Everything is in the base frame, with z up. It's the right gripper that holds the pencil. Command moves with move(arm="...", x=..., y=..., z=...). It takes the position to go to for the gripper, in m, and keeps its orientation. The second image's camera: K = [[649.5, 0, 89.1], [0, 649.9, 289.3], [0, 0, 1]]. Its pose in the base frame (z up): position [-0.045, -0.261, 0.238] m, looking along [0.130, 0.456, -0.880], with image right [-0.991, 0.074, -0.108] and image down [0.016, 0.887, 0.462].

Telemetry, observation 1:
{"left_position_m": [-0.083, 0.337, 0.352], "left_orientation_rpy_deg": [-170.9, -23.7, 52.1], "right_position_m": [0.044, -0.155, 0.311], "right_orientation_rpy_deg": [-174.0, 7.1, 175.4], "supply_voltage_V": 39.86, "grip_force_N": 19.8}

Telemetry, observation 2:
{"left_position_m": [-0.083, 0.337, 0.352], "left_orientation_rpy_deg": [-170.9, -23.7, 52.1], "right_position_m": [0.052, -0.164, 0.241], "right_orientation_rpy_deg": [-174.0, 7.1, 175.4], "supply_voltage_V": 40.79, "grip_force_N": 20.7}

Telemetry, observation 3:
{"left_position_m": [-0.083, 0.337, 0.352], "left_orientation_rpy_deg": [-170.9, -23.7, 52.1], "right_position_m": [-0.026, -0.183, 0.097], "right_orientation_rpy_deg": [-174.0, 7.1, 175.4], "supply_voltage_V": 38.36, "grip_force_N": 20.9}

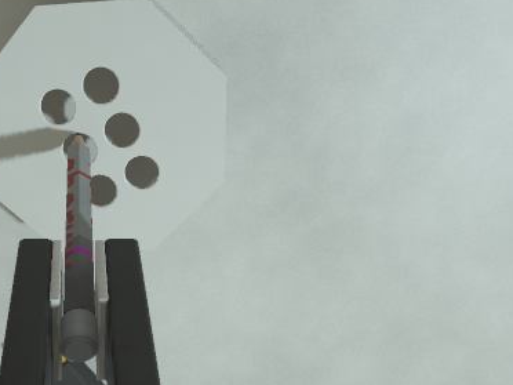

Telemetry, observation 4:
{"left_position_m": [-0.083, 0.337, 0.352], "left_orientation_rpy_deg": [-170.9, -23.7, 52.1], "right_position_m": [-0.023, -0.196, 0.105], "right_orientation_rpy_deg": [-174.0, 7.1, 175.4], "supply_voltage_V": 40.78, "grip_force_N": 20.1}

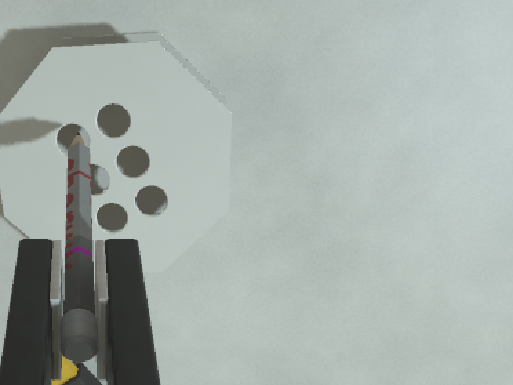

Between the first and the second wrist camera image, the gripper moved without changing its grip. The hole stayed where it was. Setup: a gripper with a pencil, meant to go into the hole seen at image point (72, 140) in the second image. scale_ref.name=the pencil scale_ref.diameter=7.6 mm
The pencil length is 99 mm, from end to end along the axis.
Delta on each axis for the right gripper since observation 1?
[-0.067, -0.041, -0.206]
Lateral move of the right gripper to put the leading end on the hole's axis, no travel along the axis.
move(arm="right", x=-0.020, y=-0.192, z=0.105)
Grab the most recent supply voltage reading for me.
40.78 V
